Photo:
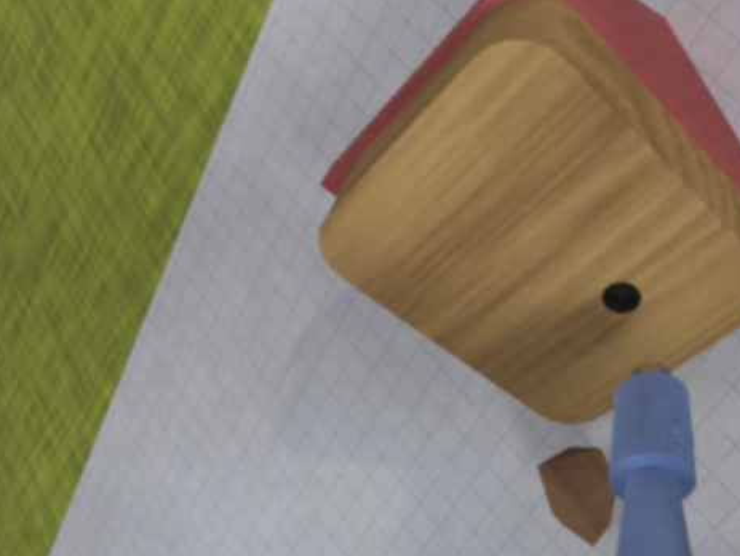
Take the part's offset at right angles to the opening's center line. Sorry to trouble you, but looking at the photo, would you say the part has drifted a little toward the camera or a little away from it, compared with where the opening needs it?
away
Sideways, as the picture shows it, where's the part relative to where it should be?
Too far right
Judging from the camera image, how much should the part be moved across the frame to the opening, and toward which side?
5 mm toward the left
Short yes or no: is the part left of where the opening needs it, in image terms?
No
